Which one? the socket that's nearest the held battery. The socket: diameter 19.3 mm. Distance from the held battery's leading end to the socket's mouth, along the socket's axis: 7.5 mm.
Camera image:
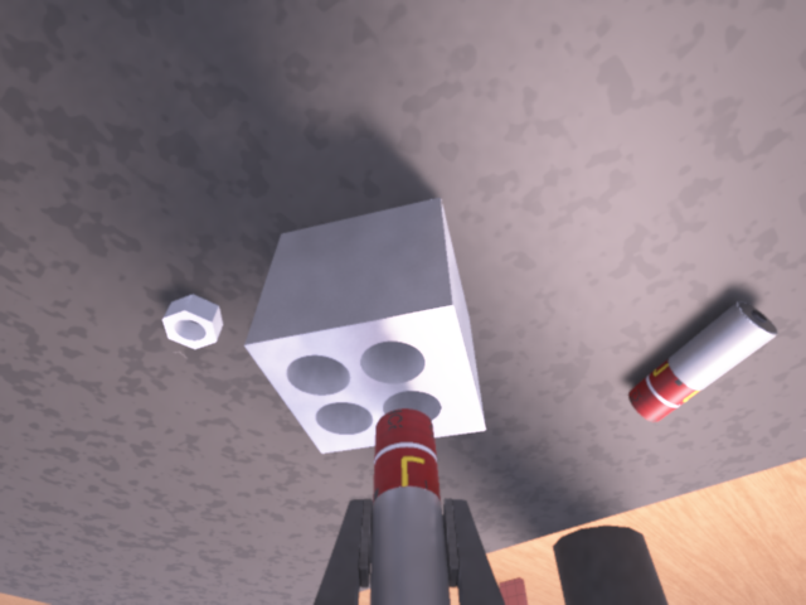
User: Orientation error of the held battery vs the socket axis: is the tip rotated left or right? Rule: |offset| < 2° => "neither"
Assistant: neither
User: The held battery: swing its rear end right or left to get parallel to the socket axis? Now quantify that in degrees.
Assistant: 1° left
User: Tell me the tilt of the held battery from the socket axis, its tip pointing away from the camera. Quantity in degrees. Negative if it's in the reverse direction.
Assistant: 8
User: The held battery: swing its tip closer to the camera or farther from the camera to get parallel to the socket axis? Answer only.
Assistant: closer
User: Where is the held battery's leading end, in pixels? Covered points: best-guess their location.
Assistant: [404, 428]
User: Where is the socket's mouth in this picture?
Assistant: [412, 408]
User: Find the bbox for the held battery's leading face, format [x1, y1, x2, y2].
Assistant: [375, 407, 433, 447]
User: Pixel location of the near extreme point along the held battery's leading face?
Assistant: [404, 407]
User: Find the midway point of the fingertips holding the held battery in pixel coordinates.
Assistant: [408, 507]
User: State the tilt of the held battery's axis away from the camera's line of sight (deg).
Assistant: 49
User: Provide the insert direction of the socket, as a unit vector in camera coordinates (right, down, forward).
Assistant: [0.00, -0.67, 0.74]
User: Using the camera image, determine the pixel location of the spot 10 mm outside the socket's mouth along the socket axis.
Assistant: [412, 435]
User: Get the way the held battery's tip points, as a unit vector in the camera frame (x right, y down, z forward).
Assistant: [-0.02, -0.56, 0.83]
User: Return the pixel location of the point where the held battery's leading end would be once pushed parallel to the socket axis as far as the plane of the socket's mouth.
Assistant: [404, 407]
